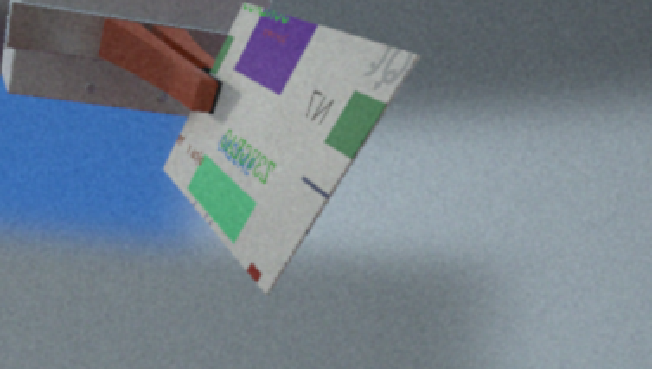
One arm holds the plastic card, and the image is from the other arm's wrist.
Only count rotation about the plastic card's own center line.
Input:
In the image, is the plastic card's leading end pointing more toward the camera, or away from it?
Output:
Toward
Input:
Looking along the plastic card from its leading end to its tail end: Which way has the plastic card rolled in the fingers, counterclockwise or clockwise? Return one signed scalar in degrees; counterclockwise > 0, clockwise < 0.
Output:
-11
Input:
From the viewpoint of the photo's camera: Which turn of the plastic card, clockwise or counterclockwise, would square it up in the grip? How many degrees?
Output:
Counterclockwise, 11°
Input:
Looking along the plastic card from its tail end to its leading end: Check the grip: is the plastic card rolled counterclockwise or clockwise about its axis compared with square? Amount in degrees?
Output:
Counterclockwise, 11°
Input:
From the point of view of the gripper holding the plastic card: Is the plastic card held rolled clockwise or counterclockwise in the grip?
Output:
Counterclockwise
